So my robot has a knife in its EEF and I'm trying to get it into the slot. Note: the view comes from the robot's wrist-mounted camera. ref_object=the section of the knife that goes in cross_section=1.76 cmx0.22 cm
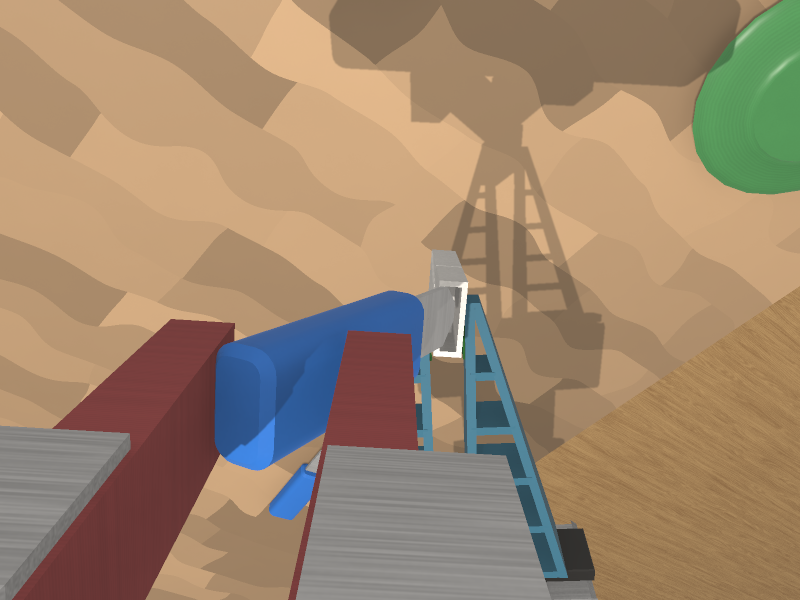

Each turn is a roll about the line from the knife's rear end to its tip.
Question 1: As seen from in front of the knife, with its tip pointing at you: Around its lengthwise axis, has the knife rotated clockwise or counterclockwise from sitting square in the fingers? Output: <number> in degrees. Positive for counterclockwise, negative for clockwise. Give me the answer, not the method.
0
